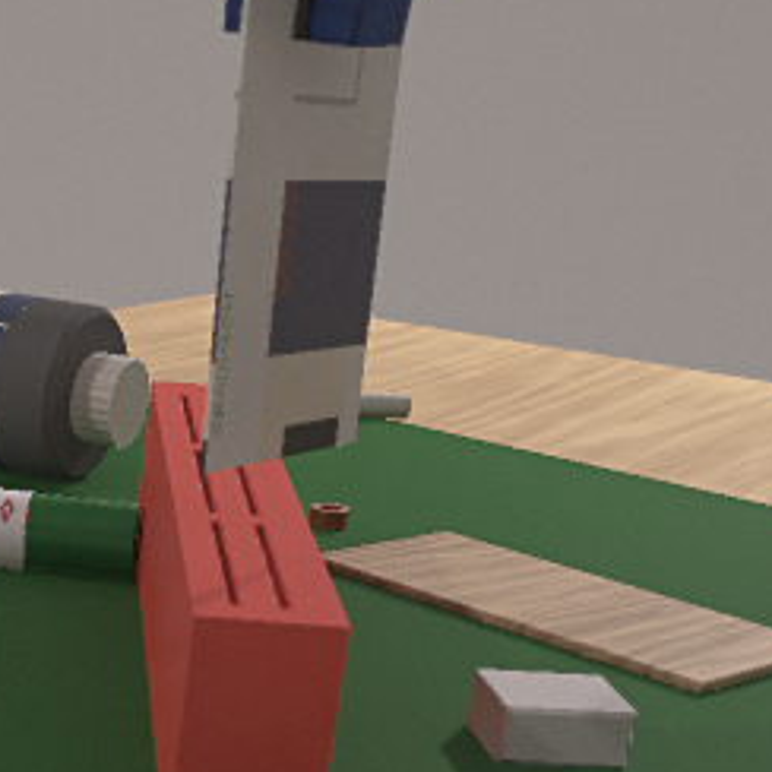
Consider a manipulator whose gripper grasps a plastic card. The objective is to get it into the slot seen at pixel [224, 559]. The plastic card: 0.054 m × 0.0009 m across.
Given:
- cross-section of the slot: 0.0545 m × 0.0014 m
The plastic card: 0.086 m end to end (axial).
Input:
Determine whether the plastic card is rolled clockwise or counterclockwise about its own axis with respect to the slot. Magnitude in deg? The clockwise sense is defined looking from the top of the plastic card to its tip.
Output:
clockwise, 33.3 degrees

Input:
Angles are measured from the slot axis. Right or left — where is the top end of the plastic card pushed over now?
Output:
It is pushed over to the left.

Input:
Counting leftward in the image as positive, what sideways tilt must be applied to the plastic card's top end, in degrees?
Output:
-1.6°

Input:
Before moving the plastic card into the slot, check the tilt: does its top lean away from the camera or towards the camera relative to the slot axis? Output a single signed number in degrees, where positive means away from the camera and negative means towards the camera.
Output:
3.4

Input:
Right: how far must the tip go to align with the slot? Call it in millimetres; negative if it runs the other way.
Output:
-7.3

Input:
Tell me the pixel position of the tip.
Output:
[281, 457]

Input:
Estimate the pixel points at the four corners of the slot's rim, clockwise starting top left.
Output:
[211, 522], [219, 522], [239, 602], [231, 602]

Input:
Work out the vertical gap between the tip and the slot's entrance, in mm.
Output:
18.1 mm

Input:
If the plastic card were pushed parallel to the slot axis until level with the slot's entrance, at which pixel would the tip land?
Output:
[267, 562]

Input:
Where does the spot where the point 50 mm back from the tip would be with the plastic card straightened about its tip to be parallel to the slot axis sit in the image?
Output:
[325, 140]
